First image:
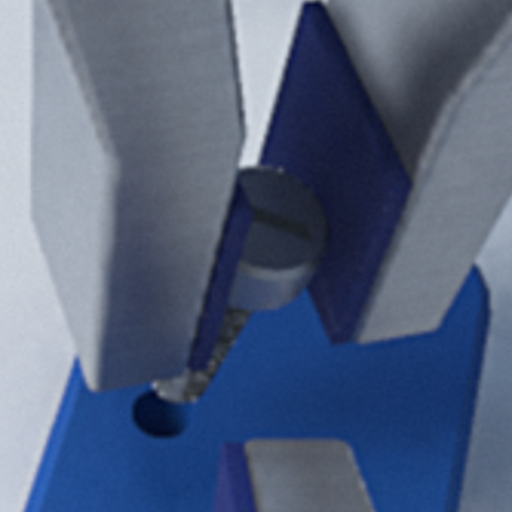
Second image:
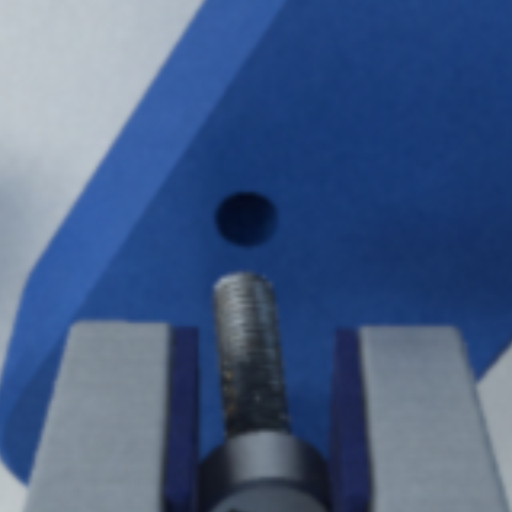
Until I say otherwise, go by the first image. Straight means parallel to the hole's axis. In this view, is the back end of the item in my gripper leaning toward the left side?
No

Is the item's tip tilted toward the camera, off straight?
No.

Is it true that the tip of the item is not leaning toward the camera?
Yes

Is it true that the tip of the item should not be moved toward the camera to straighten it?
No

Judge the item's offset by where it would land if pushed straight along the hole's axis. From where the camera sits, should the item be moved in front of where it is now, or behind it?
behind

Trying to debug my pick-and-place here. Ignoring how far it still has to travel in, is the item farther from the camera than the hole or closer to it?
Closer

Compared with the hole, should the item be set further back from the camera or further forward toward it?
Further back

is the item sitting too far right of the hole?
yes

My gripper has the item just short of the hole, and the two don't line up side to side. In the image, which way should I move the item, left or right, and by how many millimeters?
Left, 1.0 mm

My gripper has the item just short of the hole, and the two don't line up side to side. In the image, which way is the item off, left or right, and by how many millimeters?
Right, 1.0 mm
